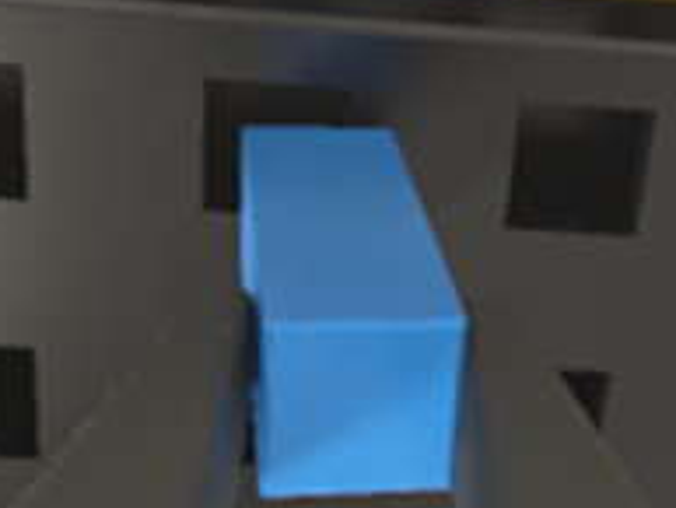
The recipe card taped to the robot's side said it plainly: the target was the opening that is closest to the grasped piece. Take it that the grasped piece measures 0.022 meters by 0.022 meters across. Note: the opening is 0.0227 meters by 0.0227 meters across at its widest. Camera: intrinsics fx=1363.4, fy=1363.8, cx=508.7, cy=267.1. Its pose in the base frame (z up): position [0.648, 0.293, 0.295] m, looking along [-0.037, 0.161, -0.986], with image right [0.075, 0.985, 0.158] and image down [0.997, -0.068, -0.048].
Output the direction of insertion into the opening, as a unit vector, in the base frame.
[-0.50, 0.06, -0.87]
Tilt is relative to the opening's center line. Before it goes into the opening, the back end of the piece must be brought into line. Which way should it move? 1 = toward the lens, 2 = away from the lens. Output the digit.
2
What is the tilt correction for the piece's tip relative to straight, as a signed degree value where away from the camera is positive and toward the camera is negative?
-3°
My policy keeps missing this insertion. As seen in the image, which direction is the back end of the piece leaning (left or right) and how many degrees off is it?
Right, 5 degrees
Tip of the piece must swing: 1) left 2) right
2
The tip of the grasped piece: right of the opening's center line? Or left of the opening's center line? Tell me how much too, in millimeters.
right, 7 mm
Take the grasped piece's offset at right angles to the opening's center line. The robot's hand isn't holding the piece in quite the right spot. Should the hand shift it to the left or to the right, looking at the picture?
It should shift it to the left.
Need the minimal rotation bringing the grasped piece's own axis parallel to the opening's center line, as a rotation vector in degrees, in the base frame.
[5, 2, -3]
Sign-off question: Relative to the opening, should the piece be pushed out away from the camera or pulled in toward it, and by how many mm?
In toward the camera, 3 mm
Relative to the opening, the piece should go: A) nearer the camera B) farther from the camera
A
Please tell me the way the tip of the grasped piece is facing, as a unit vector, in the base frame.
[-0.46, -0.03, -0.89]
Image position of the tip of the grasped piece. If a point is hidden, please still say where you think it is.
x=315, y=195
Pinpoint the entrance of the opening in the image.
x=275, y=150
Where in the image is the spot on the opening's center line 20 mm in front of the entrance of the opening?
x=270, y=203
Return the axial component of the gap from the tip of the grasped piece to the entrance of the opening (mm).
9 mm
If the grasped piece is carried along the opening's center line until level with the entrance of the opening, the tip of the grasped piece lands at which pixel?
x=315, y=172
